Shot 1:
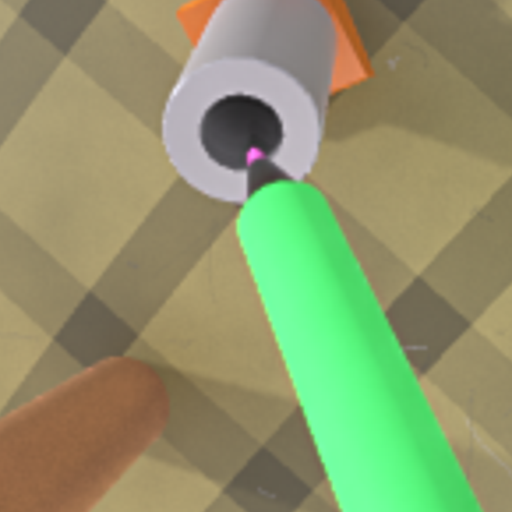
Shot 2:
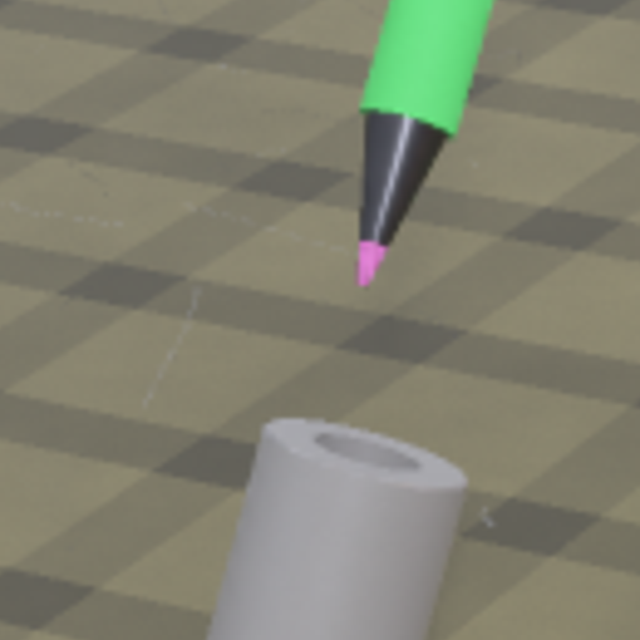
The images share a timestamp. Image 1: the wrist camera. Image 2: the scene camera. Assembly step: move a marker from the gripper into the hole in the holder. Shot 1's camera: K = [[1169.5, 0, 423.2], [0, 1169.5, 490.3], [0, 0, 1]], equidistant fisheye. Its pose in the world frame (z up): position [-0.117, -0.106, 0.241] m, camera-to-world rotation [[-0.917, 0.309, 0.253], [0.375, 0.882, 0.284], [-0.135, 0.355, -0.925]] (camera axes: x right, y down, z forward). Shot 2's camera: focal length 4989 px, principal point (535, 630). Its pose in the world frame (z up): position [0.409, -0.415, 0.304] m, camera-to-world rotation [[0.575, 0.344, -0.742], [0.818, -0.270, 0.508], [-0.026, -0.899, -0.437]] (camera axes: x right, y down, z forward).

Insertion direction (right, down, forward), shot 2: [-0.27, 0.94, 0.23]
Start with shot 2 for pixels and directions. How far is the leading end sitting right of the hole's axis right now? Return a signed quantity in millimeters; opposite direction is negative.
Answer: -6.0
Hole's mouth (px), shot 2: (367, 452)
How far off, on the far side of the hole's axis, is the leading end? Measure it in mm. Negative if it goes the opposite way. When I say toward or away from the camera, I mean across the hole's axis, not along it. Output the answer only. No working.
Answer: 3.3
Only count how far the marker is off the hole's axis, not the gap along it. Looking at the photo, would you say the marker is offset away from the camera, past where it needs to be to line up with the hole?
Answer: Yes
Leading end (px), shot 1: (253, 151)
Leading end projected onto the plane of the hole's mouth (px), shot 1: (268, 103)
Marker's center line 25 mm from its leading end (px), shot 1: (292, 239)
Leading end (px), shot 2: (362, 285)
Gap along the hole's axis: 19.2 mm
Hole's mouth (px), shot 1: (241, 133)
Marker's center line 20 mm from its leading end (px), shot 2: (405, 129)
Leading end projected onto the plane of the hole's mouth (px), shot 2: (321, 434)
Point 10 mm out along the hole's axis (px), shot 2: (388, 374)
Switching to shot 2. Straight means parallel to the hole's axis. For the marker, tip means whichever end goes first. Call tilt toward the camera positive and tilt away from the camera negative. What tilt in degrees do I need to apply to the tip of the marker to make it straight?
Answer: -18.2°
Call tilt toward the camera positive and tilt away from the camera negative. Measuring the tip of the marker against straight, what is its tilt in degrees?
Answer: +18.2°
